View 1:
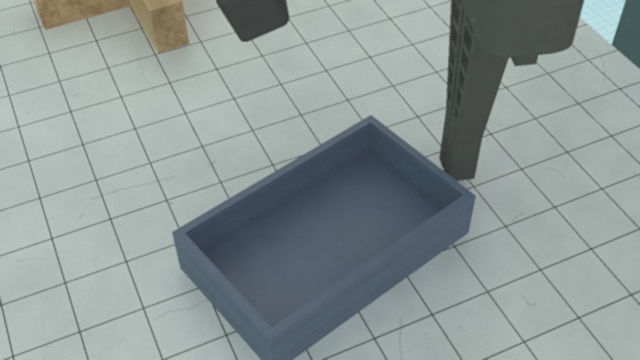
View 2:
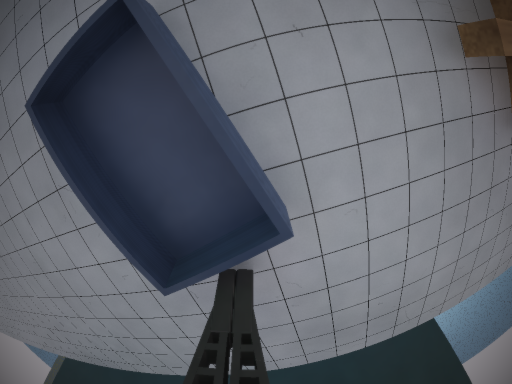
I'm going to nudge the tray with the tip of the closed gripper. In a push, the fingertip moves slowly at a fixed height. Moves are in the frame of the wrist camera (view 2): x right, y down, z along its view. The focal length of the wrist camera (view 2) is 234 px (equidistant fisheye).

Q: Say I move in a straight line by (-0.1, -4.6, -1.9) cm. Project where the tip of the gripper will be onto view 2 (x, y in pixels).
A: (229, 193)

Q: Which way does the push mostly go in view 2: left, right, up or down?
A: up

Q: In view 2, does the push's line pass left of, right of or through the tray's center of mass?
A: Right of it

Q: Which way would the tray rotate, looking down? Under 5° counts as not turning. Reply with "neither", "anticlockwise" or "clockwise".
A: anticlockwise

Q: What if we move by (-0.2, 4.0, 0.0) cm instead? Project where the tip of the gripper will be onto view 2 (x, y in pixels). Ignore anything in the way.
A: (234, 337)
